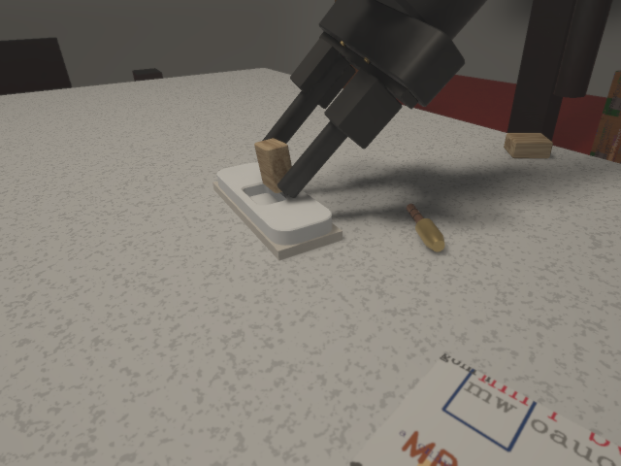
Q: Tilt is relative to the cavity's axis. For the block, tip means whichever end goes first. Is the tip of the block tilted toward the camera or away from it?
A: toward

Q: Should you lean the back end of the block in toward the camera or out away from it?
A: toward

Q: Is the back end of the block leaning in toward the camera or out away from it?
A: away

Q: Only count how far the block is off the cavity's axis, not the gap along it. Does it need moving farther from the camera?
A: No.

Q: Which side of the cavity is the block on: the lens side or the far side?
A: the far side

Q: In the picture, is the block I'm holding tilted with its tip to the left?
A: No

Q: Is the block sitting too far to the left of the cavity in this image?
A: No

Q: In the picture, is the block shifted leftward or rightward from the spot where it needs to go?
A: It's shifted rightward.

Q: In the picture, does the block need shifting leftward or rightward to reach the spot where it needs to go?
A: It needs shifting leftward.
